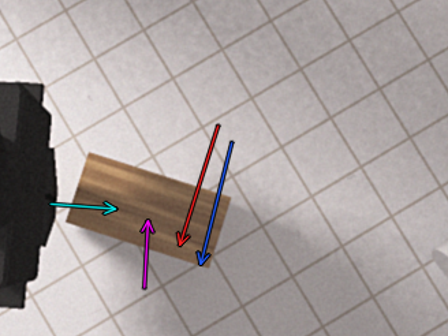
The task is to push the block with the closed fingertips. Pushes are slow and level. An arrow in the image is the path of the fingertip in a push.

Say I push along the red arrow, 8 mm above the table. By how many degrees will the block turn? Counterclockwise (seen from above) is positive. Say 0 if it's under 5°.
-50
